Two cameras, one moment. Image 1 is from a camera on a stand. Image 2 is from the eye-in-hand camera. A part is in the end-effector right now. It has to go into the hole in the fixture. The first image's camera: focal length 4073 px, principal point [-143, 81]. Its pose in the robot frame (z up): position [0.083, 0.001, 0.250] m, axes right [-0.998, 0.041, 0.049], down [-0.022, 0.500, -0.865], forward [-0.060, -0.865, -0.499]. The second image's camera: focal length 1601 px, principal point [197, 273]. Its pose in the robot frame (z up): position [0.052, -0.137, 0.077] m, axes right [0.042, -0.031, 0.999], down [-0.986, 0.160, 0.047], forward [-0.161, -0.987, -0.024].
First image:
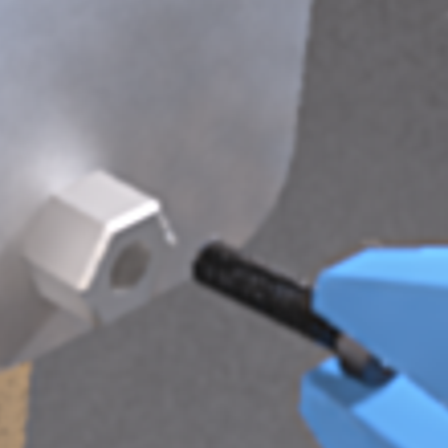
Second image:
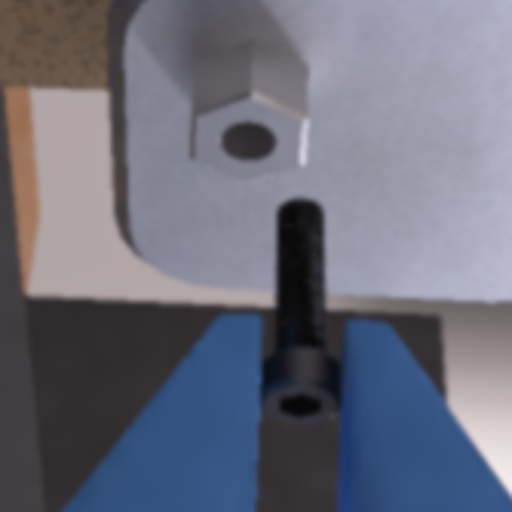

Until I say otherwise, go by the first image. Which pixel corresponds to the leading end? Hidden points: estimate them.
[205, 260]
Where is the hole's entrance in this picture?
[130, 266]
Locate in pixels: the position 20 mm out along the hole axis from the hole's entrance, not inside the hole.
[321, 376]
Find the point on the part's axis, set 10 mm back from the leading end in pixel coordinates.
[307, 311]
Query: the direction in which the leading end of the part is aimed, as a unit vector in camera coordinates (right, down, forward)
[-0.73, -0.36, 0.58]
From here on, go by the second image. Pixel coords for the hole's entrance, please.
[248, 141]
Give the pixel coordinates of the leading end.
[300, 211]
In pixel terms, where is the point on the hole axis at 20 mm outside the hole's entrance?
[240, 332]
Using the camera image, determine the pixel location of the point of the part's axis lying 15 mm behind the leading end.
[300, 369]
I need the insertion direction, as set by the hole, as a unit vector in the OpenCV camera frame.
[0.05, -0.77, 0.64]
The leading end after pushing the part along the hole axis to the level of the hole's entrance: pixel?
[301, 143]
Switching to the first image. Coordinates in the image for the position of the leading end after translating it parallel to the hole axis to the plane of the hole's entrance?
[134, 219]
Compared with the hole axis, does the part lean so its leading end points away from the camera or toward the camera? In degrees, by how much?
toward, 2°
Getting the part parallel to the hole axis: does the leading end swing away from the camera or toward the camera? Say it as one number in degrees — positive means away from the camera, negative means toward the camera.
2
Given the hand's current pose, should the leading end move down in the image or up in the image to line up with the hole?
down
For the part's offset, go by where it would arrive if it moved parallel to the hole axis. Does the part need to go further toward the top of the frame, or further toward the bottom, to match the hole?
Further toward the bottom
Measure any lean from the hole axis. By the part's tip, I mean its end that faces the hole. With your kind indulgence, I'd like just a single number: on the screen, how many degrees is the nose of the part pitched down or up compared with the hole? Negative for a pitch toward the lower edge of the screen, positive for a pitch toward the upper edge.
-2°
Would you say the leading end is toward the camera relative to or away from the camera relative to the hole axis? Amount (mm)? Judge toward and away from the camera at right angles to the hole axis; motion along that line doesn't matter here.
toward, 3 mm
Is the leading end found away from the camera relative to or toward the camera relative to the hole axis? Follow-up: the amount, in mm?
toward, 3 mm
